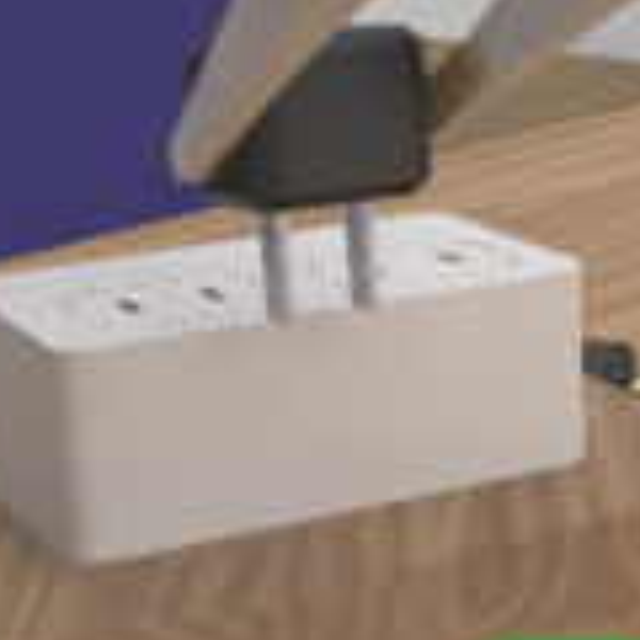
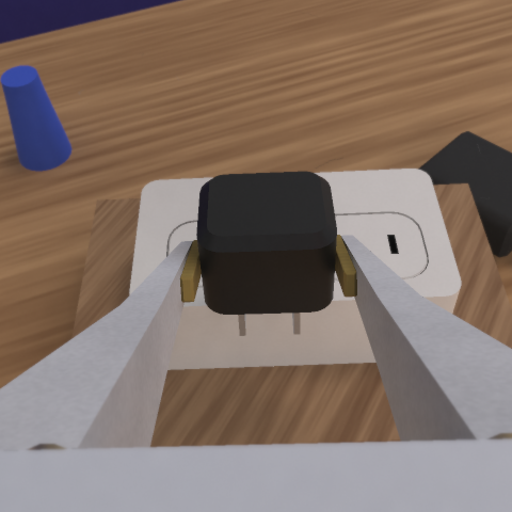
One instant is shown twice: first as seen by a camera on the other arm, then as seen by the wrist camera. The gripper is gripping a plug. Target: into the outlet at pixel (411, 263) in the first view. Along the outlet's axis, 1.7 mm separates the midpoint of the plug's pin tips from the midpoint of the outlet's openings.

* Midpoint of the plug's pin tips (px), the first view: (324, 315)
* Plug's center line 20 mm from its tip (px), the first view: (312, 168)
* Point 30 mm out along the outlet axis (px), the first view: (406, 64)
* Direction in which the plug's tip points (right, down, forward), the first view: [0.05, 0.99, 0.16]
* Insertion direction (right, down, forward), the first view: [-0.01, 0.97, 0.24]
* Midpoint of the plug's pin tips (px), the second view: (269, 325)
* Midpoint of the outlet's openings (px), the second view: (368, 245)
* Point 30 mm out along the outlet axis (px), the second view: (380, 160)
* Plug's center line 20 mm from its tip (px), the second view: (267, 266)
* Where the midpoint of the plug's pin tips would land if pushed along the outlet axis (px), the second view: (269, 329)
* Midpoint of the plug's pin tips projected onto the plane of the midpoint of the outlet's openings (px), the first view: (324, 327)

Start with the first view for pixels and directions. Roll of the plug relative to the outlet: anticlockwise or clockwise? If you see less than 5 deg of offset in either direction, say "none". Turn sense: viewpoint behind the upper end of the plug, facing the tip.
none

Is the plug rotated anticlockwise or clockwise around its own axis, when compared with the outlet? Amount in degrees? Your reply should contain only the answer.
1 deg clockwise

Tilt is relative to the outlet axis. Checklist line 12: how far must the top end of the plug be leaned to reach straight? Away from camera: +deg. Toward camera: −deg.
-5°

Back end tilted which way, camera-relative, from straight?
Away from the camera.

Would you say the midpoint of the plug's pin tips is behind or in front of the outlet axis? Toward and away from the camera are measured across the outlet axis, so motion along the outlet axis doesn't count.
In front

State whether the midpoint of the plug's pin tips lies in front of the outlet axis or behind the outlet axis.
In front

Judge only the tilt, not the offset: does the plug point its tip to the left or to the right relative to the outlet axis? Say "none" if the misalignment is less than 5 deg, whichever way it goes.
none

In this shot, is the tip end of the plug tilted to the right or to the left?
It's tilted to the right.
